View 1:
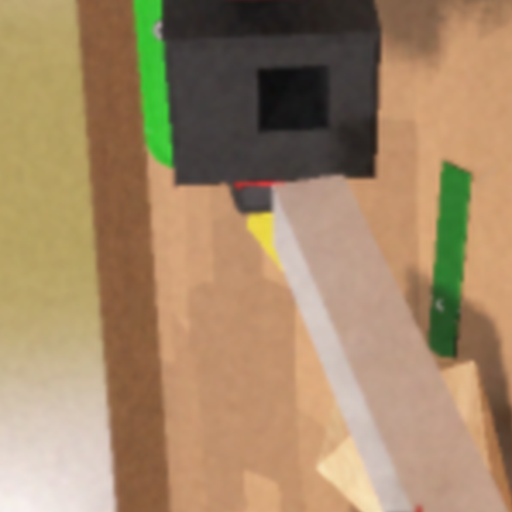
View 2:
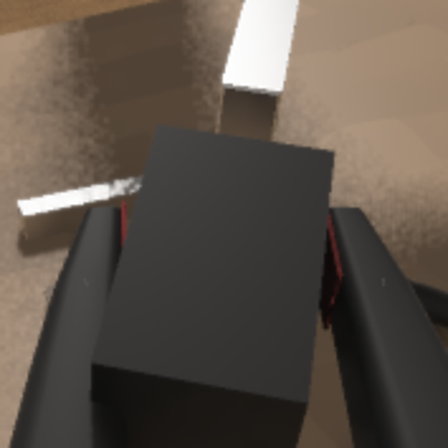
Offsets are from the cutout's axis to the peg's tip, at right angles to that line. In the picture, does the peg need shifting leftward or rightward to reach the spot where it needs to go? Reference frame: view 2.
It needs shifting leftward.

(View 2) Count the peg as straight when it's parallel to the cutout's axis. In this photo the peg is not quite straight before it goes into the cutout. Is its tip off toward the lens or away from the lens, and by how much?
Toward the lens, 10°
